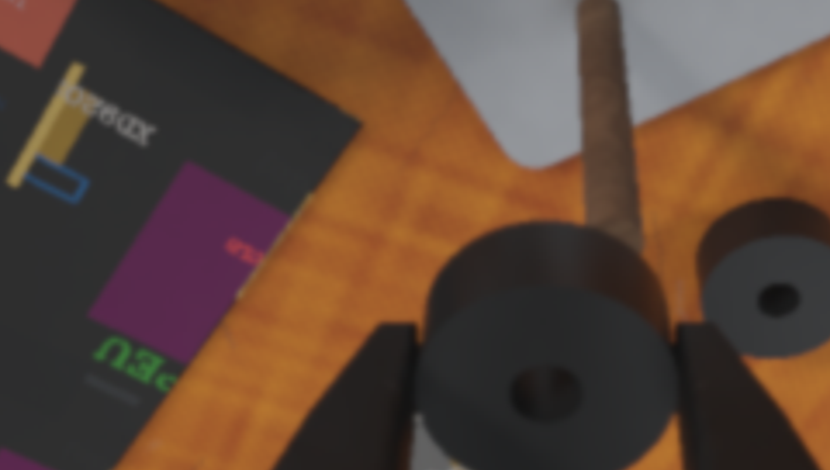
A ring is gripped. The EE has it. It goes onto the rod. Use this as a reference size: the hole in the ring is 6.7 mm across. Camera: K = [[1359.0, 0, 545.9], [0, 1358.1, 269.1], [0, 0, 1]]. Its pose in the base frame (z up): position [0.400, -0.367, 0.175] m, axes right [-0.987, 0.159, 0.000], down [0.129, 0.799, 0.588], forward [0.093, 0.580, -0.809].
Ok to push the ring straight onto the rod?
No. Tilt the ring's rear end 2° away from the camera, pivoting on its leading end. Shift the ring 7.2 mm right and 0.8 mm away from the camera. Then slide it straight on.

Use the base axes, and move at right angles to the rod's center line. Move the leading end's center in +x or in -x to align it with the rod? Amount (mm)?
-x, 7.0 mm

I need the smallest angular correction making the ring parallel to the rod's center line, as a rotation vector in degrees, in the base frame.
[-2, 0, 0]

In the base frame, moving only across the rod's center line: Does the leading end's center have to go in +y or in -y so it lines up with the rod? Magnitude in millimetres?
+y, 1.6 mm

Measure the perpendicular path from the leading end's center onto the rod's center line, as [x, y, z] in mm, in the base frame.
[-7.0, 1.6, 0.0]

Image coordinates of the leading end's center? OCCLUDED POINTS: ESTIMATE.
(546, 322)

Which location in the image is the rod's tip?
(615, 244)

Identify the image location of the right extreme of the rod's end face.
(644, 243)

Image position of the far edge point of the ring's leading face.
(551, 416)

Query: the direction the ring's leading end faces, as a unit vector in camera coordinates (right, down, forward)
[0.00, -0.56, 0.83]

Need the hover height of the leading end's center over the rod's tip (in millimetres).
13.8 mm

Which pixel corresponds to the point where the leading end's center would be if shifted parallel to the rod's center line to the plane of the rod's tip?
(546, 240)

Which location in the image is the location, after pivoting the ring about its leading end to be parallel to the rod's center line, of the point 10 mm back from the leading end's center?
(546, 390)
